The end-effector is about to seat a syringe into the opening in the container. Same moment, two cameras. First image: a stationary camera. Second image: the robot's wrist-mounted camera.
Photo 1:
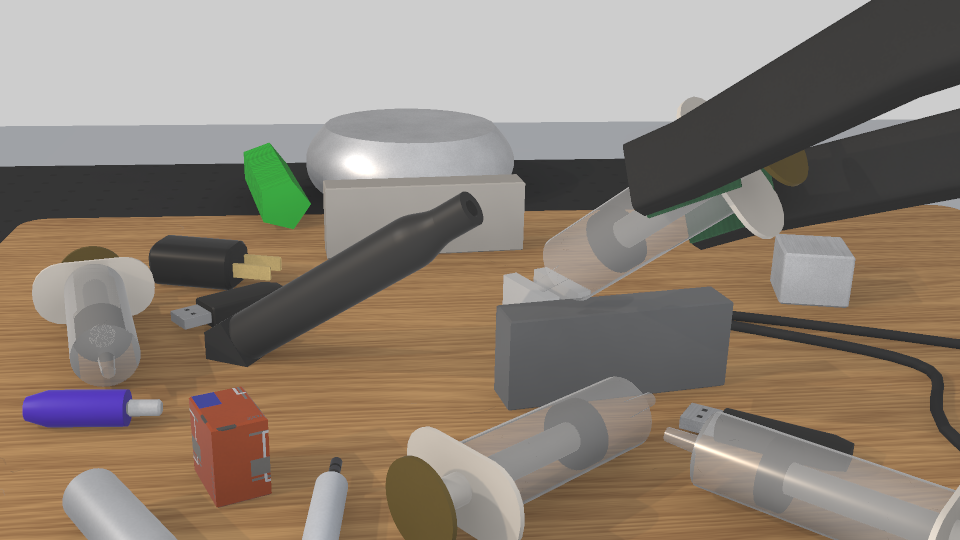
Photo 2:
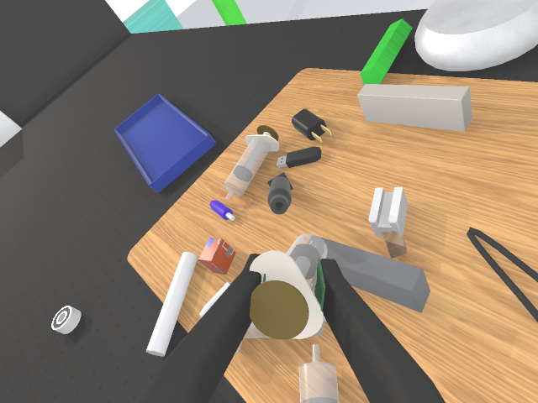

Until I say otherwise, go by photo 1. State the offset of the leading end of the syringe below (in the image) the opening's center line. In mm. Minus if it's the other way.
34.0
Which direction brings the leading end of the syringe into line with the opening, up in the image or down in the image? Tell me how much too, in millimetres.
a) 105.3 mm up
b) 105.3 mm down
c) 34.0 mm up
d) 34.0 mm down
c
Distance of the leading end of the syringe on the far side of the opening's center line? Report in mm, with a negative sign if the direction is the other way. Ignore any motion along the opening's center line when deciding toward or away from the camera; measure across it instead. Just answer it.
10.6
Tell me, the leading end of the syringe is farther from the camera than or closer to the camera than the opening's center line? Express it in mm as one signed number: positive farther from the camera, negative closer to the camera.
10.6
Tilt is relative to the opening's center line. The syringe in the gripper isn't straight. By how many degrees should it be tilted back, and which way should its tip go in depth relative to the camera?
13°, tip toward the camera
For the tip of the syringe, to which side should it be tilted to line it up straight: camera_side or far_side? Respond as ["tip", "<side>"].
["tip", "camera_side"]
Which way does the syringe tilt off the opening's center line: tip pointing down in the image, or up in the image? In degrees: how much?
5° down
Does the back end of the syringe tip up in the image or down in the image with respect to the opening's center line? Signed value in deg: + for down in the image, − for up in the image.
-5
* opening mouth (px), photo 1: (471, 208)
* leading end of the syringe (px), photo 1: (541, 286)
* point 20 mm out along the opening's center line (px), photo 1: (520, 180)
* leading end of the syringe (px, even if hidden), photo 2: (313, 243)
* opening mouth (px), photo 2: (279, 206)
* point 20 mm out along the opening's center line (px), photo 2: (278, 211)
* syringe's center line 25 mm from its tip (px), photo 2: (307, 255)
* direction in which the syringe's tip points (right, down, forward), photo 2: [0.26, -0.18, 0.95]
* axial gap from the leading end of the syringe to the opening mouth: 3.9 mm
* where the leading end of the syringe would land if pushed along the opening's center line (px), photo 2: (312, 241)
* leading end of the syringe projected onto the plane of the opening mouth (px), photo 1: (532, 290)
